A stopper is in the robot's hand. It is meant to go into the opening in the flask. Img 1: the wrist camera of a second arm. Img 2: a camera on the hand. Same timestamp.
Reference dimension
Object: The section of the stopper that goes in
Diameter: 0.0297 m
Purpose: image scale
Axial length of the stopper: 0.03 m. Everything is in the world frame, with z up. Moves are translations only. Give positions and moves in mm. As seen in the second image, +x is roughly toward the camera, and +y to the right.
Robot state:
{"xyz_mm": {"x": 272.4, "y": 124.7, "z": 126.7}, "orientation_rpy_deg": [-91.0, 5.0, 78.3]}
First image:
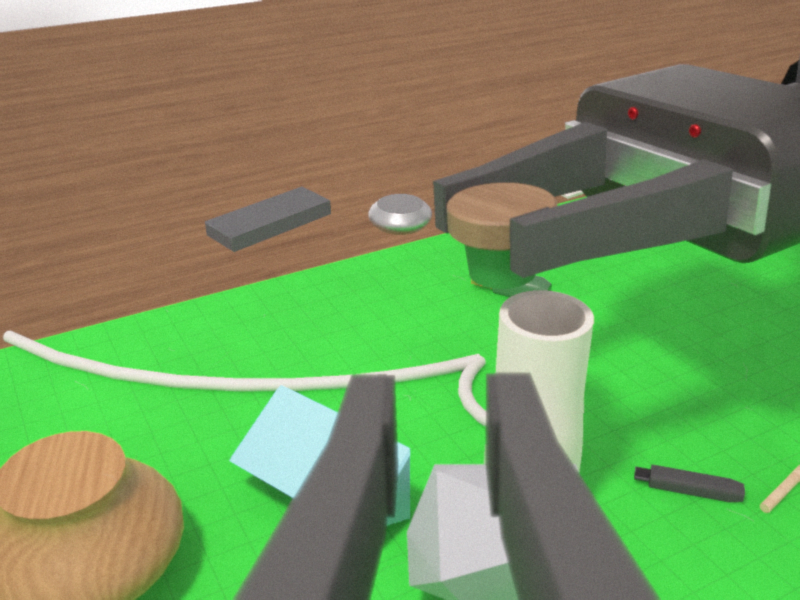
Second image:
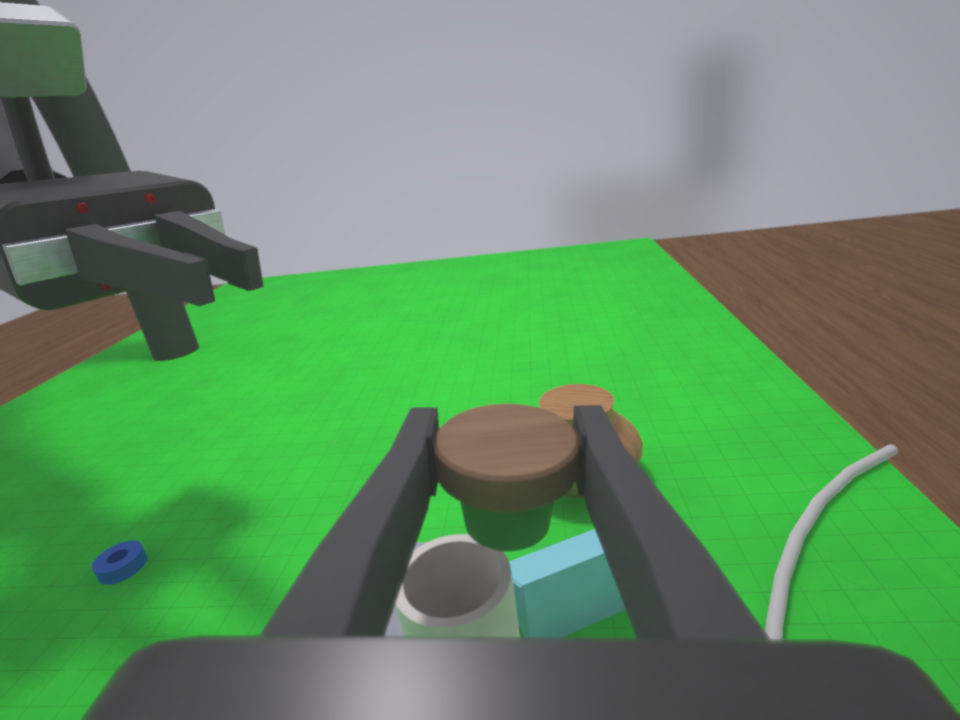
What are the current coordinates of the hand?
{"x": 272.4, "y": 124.7, "z": 126.7}
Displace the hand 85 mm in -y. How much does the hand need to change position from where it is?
{"x": 0.0, "y": -85.0, "z": 0.0}
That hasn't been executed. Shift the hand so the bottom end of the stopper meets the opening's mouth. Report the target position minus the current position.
{"x": 4.8, "y": -19.6, "z": -12.1}
